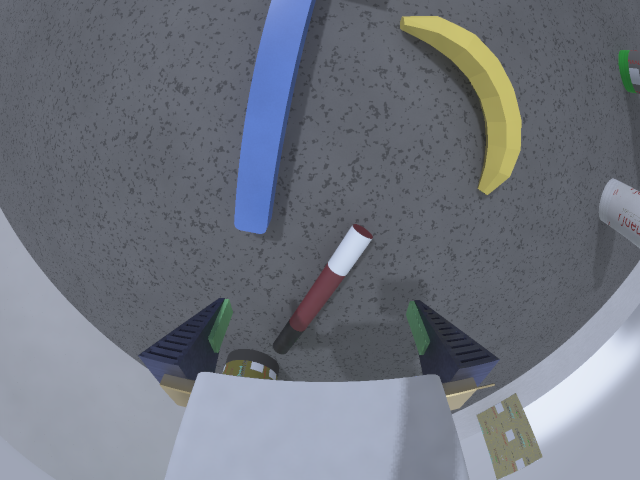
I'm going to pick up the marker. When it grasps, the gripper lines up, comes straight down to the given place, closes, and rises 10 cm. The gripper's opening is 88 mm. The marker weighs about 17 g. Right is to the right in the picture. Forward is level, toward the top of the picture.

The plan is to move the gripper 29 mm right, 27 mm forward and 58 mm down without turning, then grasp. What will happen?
The fingers miss it, and close on air.
